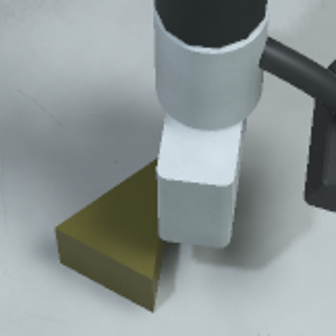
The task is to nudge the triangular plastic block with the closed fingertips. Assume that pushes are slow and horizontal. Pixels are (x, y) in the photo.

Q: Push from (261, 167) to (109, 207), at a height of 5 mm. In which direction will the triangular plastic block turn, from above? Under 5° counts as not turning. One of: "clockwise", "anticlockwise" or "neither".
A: anticlockwise
